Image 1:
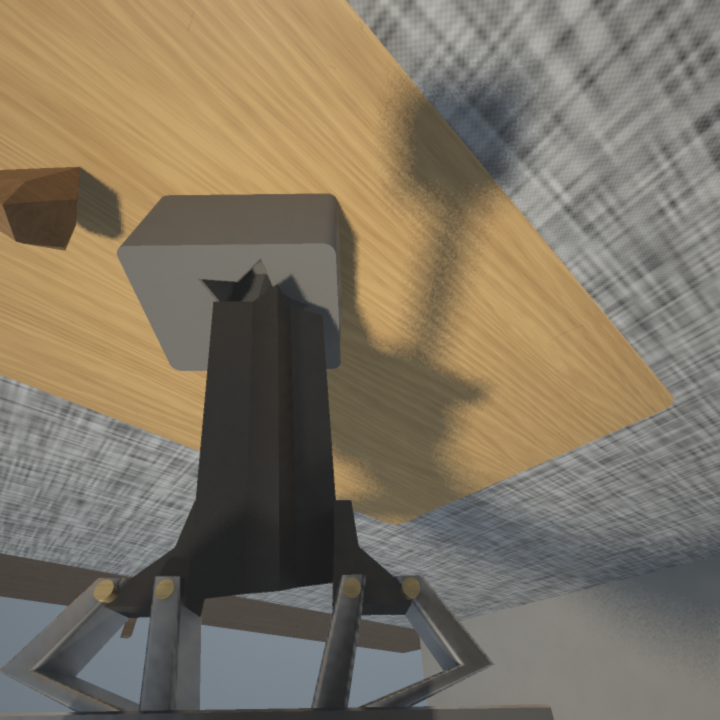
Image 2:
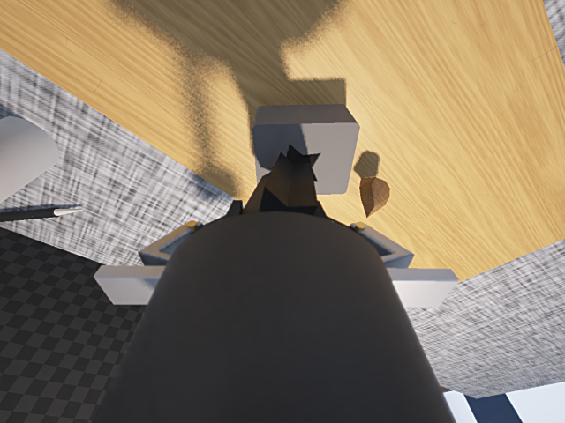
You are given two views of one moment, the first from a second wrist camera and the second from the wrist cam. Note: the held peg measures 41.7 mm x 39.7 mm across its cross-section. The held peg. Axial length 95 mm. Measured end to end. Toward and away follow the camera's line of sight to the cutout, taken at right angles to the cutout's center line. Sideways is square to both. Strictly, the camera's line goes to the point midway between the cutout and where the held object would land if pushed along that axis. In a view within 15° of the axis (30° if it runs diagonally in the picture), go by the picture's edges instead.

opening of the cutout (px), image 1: [253, 306]
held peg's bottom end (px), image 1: [267, 318]
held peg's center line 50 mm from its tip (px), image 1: [266, 439]
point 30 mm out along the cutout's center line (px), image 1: [239, 355]
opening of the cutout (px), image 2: [297, 168]
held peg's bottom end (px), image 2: [288, 177]
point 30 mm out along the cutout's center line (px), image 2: [299, 187]
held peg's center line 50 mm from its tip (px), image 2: [284, 197]
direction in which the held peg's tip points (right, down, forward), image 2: [0.10, -0.39, 0.92]
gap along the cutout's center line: 11.1 mm
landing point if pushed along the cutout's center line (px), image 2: [287, 170]
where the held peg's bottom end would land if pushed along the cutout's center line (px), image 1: [271, 302]

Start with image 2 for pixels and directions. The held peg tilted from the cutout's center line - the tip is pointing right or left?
right

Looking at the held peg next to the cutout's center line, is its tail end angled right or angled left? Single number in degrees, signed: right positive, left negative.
-3.1

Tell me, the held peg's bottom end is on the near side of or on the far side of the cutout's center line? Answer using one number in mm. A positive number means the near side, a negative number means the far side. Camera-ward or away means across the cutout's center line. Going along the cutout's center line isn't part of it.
-1.4

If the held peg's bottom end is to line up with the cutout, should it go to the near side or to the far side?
near side

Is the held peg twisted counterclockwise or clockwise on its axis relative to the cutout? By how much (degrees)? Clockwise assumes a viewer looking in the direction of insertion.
clockwise, 1.4 degrees

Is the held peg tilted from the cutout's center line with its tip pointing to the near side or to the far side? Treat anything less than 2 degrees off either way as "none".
far side

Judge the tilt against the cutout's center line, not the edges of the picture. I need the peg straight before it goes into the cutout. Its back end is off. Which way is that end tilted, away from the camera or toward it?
Toward the camera.

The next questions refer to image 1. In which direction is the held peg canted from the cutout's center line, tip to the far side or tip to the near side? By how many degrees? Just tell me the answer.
near side, 14.3 degrees

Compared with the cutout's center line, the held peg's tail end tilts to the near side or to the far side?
far side
